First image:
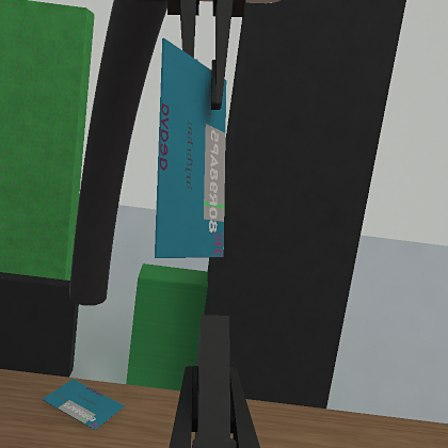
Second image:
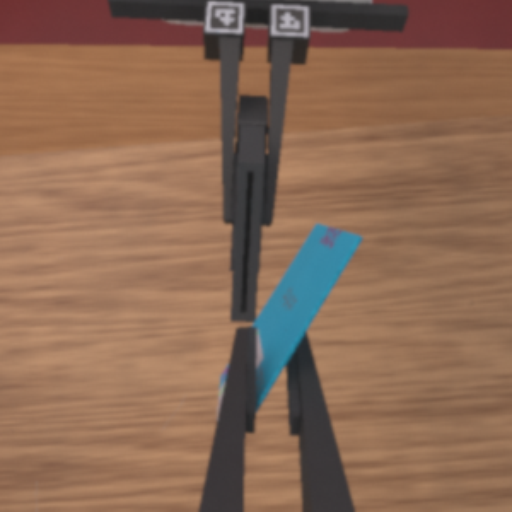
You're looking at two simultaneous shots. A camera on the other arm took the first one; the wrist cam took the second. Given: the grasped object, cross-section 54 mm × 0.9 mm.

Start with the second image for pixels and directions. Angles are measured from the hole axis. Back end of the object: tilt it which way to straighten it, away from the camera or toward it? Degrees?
Away from the camera, 26°
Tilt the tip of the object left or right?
Right
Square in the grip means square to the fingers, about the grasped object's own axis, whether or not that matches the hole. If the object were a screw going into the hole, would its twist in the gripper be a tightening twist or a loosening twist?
It would be a tightening twist of 31 degrees.
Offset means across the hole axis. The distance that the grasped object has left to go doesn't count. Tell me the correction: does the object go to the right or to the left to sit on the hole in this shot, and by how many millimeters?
To the left, 7.9 millimeters
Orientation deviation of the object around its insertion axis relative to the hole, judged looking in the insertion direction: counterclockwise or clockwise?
clockwise
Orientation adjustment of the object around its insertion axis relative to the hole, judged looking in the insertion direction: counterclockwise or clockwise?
counterclockwise
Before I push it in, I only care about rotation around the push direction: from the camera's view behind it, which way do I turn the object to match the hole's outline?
Counterclockwise
